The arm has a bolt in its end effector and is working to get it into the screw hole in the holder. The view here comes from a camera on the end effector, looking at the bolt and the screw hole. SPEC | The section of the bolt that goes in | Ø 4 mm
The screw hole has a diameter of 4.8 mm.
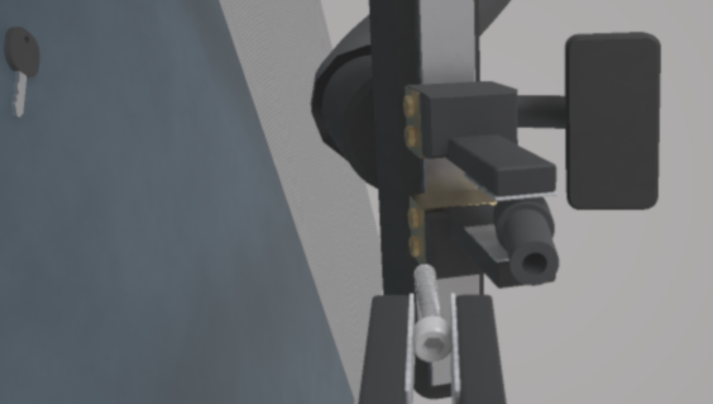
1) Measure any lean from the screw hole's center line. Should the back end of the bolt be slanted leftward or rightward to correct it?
It should be slanted leftward.

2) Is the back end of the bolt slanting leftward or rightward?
It slants rightward.

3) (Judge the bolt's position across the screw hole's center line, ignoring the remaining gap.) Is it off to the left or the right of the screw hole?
left
